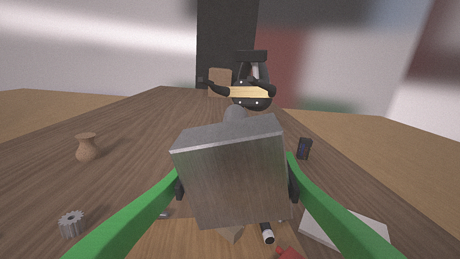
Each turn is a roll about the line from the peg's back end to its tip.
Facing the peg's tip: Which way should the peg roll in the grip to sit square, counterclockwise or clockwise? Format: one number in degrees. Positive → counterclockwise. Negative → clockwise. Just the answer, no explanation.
+12

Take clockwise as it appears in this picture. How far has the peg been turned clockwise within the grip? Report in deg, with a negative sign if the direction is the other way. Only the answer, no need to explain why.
-12

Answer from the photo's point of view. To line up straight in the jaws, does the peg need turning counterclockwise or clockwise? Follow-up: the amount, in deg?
12 degrees clockwise
